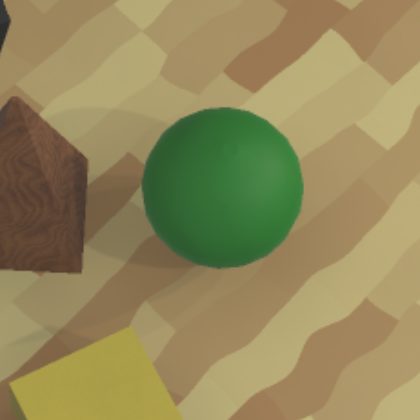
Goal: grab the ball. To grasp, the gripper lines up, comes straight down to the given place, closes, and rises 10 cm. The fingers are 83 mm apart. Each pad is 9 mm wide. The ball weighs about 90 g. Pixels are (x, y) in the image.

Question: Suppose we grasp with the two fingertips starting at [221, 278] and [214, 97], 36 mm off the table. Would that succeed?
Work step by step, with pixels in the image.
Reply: Way in: clear.
The fingers overlap it by 30 mm from their tips.
Width at the pads: 65 mm
Once gripped, the pads press on it about 10° from head-on.
Weight: about 90 g
Center of mass: [222, 187], 2 mm horizontally from the middle of where it's gripped
The pads can hold that.
Answer: Yes
